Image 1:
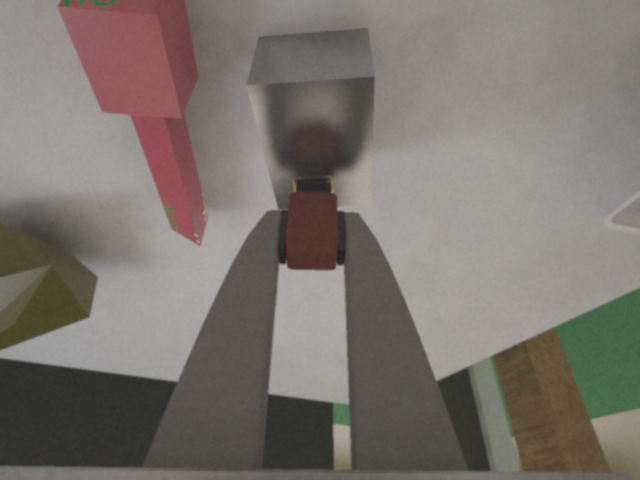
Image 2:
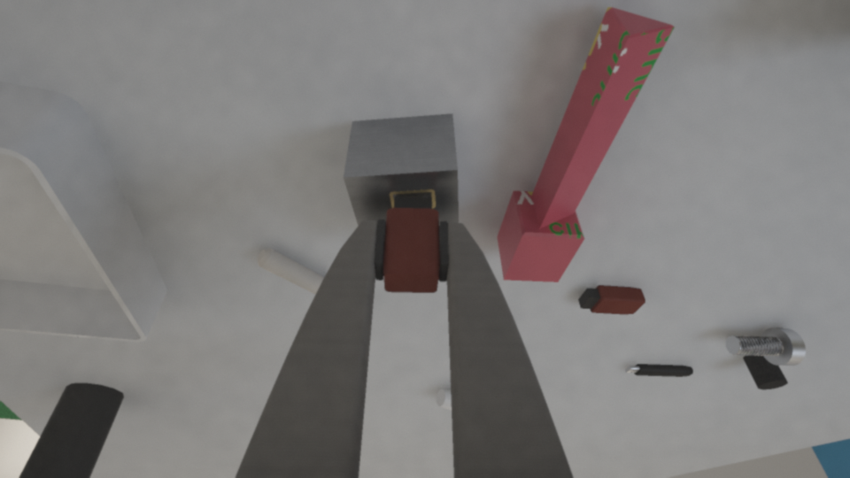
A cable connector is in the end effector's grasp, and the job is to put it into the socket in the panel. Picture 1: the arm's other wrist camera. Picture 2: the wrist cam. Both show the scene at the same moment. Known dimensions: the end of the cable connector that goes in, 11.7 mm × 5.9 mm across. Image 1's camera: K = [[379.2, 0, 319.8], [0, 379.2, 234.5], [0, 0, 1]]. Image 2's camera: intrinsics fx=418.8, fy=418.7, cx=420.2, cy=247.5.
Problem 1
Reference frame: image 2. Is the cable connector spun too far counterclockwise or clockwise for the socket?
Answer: Clockwise
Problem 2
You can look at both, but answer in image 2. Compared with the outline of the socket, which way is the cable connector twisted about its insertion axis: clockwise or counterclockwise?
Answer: It's twisted clockwise.
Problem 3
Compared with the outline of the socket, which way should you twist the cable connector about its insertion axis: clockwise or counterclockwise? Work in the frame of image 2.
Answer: Twist it counterclockwise.
